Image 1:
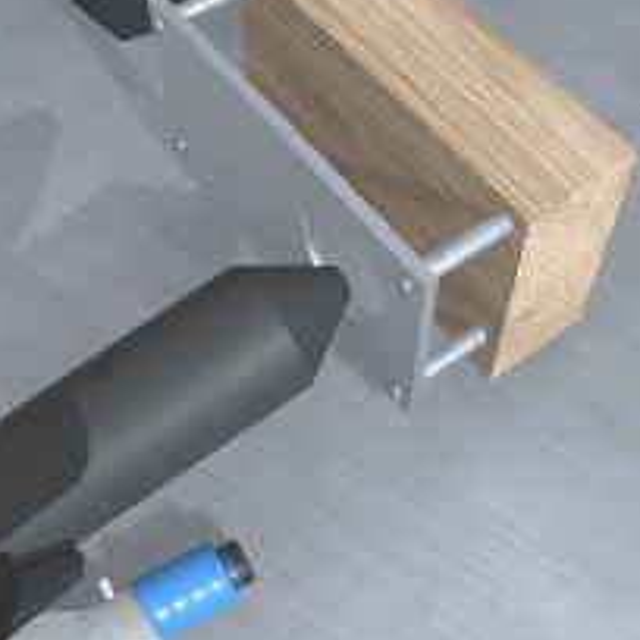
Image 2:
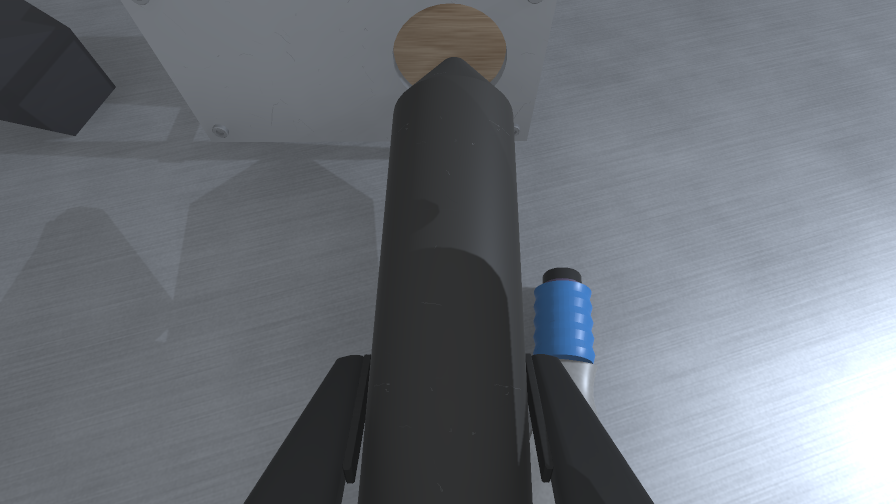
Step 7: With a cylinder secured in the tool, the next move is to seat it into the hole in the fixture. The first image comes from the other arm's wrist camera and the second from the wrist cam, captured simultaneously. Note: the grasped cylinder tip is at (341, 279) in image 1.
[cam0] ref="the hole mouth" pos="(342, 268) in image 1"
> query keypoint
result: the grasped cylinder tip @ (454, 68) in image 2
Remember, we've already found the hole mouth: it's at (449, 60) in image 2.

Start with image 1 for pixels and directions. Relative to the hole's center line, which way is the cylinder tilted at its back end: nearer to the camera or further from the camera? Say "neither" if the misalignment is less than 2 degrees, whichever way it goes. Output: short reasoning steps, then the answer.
If it were straight, the cylinder would be seen about 70° from end-on
It's seen about 77° from end-on
Its back end leans 77 - 70 = 7° further from the camera, so its leading end points nearer to the camera
=> Further
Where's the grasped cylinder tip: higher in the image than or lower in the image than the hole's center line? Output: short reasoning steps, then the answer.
Leading end at (341, 279), hole at (342, 268)
Gap along the axis ≈ 1.0 mm
Pushed straight in, it lands at (345, 276)
Its miss has a component of 8.7 px toward the bottom of the picture
Scale that way ≈ 4.59 px/mm
Offset = 8.7 / 4.59 = 1.9 mm
=> Lower
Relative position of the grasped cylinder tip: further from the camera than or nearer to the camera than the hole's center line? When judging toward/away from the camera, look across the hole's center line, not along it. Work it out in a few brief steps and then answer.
Image 1: leading end at (341, 279), hole at (342, 268)
Image 2: leading end at (454, 68), hole at (449, 60)
Let g be the gap along the axis, d the offset away from image 1's camera, and s the offset downward in image 1
s ≈ 1.9 mm
In image 1 it looks 1.3 mm out along the axis: 0.94 g + 0.34 d = 1.3
In image 2 it looks 1.2 mm across the axis (right is positive): -0.49 d + 0.87 s = 1.2
Solving: g = 1.0 mm, d = 0.9 mm
=> Further
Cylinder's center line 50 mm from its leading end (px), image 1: (149, 407)
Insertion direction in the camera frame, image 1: [0.80, -0.51, 0.33]
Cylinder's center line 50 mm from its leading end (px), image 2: (450, 228)
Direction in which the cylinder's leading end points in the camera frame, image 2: [0.02, -0.91, 0.40]
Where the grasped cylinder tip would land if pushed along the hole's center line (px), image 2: (454, 65)
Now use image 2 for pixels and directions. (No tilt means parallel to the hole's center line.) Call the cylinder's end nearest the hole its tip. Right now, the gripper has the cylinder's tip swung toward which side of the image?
Right
